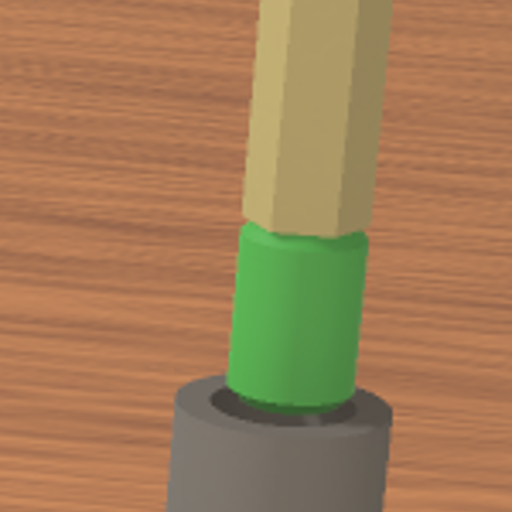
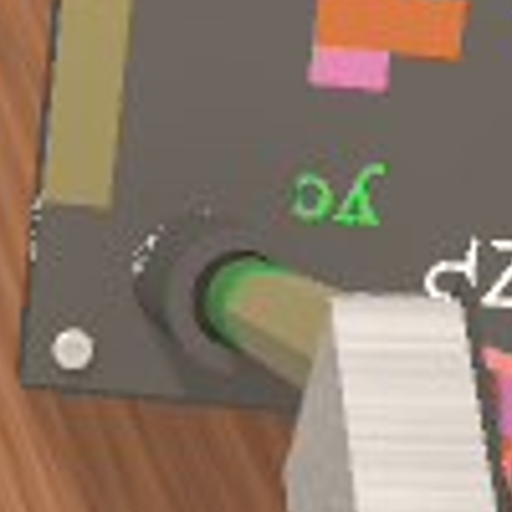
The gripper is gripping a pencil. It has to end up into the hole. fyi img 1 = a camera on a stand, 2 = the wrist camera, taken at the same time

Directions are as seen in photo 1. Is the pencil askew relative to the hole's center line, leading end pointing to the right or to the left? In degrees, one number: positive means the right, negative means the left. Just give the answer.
0
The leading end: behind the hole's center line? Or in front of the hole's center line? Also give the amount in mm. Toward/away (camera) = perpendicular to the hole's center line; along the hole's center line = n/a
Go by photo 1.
0.6 mm behind
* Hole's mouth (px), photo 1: (283, 404)
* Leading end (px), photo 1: (289, 400)
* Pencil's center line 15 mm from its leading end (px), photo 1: (308, 191)
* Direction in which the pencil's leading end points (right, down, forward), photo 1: [-0.04, 0.93, 0.37]
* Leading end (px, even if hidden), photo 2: (248, 301)
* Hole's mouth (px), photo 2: (241, 300)
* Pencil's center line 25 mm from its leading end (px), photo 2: (291, 322)
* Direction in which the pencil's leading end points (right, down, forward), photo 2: [0.00, -0.08, 1.00]
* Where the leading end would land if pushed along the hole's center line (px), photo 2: (247, 300)
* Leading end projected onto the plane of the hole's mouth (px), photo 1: (288, 402)
